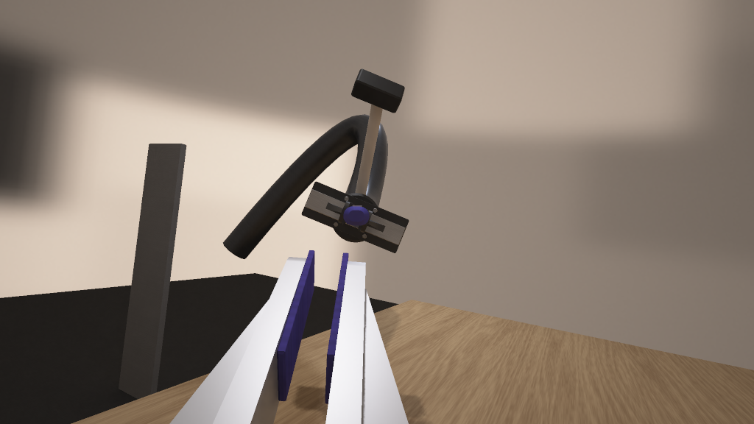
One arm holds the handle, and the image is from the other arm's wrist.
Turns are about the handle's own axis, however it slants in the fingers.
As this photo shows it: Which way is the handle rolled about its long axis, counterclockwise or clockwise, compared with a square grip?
Counterclockwise

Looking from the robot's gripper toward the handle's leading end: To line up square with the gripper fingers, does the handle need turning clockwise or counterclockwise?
Counterclockwise

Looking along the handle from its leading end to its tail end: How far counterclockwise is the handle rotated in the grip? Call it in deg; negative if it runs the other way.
20.1
